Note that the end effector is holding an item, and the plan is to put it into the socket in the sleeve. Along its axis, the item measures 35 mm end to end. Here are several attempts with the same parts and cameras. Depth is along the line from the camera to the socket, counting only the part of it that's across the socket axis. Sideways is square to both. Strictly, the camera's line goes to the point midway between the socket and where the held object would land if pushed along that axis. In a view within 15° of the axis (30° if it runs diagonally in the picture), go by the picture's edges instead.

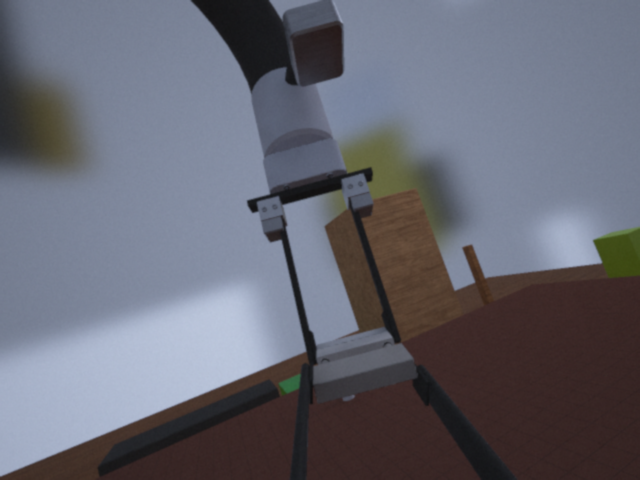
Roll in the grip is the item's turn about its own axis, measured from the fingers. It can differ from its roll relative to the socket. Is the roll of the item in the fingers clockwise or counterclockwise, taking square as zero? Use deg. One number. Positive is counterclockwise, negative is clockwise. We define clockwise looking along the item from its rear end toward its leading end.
15.6
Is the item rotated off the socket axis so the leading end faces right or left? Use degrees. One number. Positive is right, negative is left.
-0.1
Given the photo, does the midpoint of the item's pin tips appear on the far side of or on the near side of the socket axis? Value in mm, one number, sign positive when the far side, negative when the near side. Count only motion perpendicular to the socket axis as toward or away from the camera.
0.0
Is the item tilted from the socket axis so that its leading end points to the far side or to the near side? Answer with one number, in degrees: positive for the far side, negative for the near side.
0.2
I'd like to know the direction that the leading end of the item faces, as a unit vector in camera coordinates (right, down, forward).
[0.00, -0.02, 1.00]

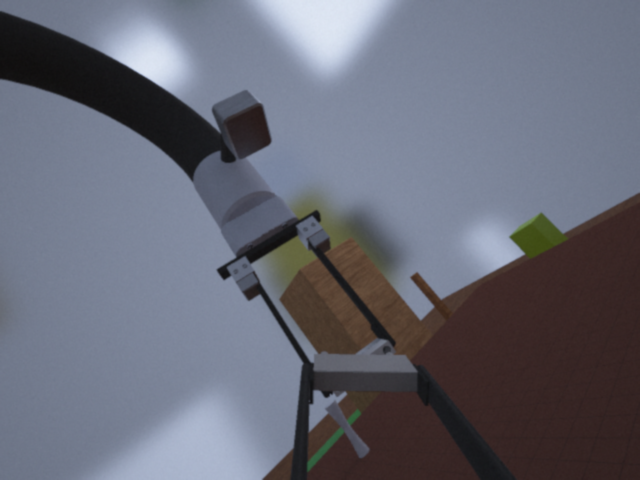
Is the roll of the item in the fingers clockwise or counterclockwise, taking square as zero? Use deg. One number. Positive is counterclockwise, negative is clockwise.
0.0
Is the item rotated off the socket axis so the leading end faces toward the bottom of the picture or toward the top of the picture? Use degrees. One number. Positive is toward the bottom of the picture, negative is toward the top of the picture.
-15.7
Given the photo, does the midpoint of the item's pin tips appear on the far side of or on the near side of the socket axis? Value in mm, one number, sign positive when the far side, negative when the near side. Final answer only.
-11.7
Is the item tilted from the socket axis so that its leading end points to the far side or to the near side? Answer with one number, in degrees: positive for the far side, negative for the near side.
0.3
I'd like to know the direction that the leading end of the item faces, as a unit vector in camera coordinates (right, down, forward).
[0.00, -0.02, 1.00]

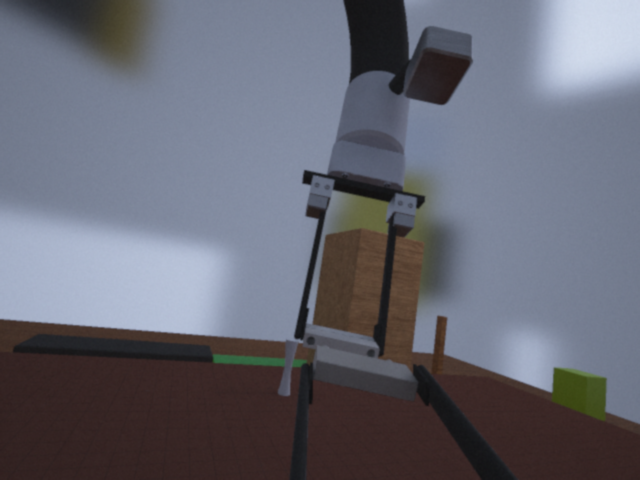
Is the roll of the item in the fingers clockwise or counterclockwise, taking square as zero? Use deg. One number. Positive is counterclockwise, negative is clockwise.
-11.7
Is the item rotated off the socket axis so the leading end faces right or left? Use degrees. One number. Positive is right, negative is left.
0.6
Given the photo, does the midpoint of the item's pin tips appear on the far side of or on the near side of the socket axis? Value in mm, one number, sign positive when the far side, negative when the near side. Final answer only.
4.8
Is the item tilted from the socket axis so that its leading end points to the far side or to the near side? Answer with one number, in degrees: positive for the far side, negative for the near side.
0.7
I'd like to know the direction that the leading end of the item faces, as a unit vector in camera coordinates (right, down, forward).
[0.00, 0.00, 1.00]

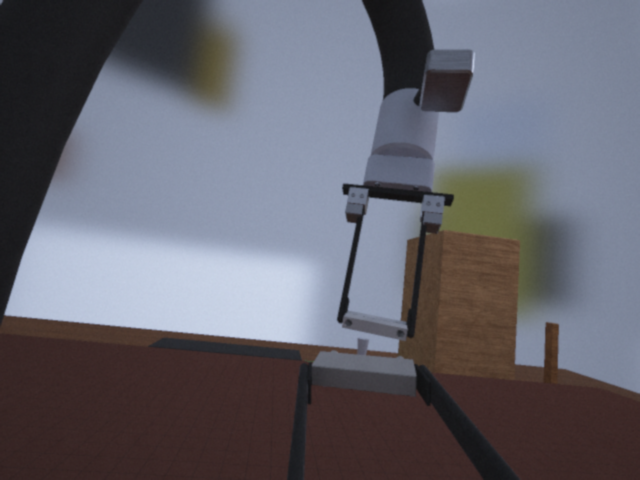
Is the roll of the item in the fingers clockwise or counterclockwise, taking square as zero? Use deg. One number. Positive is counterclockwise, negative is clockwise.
-0.2
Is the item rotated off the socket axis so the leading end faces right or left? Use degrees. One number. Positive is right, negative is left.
-1.4
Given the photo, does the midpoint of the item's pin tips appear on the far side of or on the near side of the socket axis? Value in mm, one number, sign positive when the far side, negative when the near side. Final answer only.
4.3
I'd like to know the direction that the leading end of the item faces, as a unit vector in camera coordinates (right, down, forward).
[0.22, 0.01, 0.97]

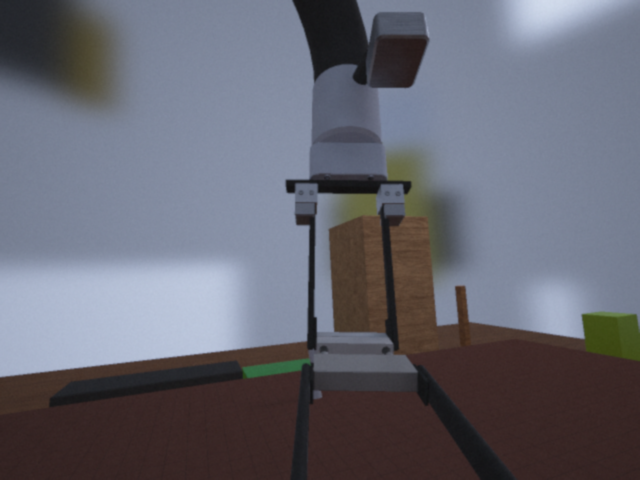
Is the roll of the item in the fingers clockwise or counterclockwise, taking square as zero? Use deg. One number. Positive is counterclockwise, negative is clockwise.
0.0
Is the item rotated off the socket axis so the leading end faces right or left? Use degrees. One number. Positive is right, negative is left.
0.0
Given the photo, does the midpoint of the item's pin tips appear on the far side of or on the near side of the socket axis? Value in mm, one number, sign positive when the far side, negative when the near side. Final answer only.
0.0
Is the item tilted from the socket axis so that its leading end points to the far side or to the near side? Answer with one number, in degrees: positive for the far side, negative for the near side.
0.0
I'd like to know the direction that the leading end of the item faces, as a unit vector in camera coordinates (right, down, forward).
[0.00, -0.02, 1.00]

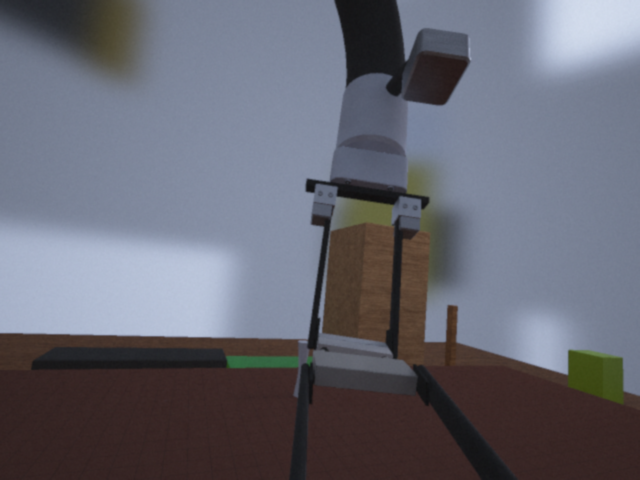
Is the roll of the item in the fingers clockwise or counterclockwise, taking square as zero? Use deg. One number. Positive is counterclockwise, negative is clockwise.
-6.7
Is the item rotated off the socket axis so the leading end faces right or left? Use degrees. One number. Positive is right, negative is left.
-3.9
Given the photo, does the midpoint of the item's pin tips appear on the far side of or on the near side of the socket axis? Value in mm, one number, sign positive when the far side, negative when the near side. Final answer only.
-3.9
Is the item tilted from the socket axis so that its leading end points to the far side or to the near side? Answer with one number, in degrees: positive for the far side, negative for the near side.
0.7
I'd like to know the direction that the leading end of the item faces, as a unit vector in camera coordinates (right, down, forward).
[-0.06, 0.02, 1.00]

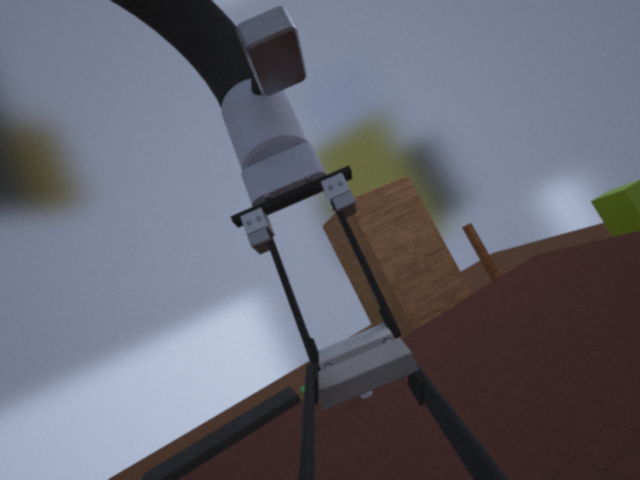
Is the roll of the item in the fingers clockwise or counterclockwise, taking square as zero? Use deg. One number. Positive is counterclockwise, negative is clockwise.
23.9
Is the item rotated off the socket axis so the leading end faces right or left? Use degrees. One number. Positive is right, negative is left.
0.1
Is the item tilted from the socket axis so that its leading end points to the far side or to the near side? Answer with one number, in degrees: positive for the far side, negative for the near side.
0.0
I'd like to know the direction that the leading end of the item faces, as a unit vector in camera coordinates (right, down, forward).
[0.01, -0.02, 1.00]

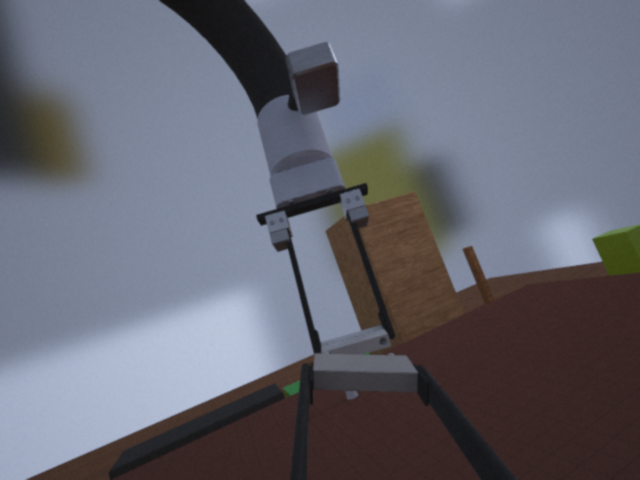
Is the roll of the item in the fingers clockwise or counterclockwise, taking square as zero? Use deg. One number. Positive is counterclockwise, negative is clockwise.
0.0
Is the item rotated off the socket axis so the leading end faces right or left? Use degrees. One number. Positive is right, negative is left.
1.5
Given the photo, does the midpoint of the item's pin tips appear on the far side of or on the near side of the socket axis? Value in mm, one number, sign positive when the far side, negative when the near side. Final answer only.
-7.0
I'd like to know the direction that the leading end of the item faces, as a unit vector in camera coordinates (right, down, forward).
[0.03, -0.01, 1.00]
